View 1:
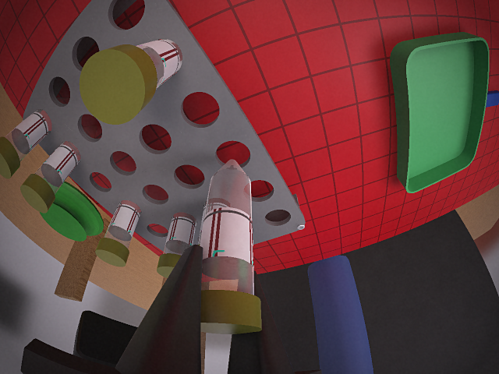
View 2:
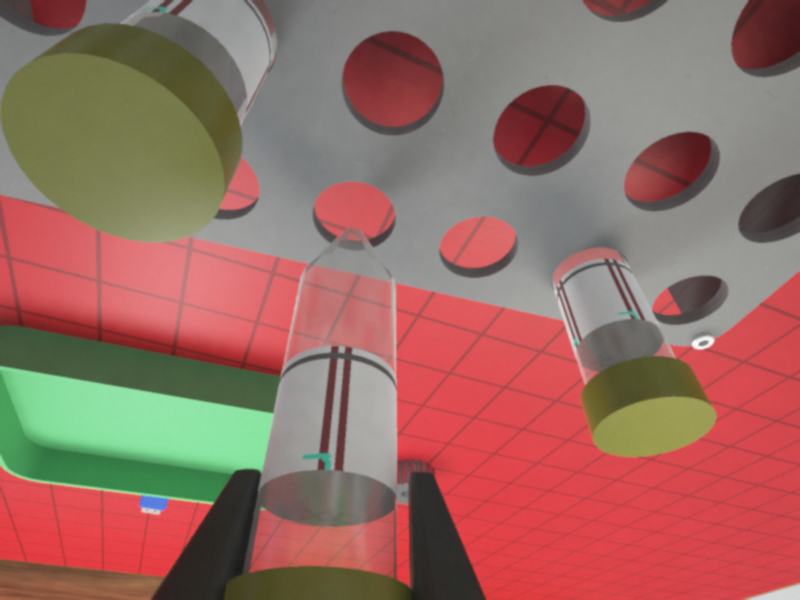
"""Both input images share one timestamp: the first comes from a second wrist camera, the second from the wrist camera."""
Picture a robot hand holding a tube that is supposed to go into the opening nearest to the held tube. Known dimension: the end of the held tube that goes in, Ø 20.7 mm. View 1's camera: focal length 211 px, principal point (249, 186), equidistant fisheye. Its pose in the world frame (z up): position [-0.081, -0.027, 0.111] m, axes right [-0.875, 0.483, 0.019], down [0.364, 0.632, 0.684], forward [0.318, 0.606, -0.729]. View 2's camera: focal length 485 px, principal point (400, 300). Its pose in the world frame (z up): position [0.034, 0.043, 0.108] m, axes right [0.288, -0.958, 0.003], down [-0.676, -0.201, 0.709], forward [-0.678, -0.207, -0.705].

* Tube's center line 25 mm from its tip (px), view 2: (346, 309)
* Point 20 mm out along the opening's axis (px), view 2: (348, 270)
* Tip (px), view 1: (232, 162)
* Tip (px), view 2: (352, 235)
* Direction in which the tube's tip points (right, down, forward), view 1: [-0.02, -0.68, 0.73]
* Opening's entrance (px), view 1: (232, 155)
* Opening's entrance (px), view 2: (354, 218)
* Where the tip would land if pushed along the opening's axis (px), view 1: (232, 155)
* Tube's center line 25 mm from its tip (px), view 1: (229, 193)
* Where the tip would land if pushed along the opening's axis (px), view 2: (354, 218)
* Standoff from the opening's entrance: 7.3 mm
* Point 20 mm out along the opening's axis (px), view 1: (231, 177)
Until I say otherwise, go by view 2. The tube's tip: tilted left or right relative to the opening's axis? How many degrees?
0.4° left
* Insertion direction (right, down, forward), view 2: [0.00, -0.71, 0.71]
